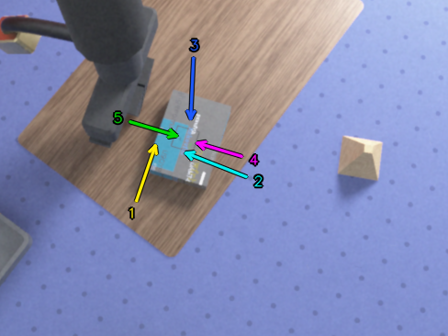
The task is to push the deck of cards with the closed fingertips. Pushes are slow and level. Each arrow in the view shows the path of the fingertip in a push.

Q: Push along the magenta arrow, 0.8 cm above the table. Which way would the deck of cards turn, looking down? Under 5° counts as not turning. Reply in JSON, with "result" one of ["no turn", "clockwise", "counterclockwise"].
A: {"result": "no turn"}

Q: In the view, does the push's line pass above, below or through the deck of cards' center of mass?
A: Through it

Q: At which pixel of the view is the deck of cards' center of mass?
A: (189, 139)

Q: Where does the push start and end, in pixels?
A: From (241, 156) to (197, 143)
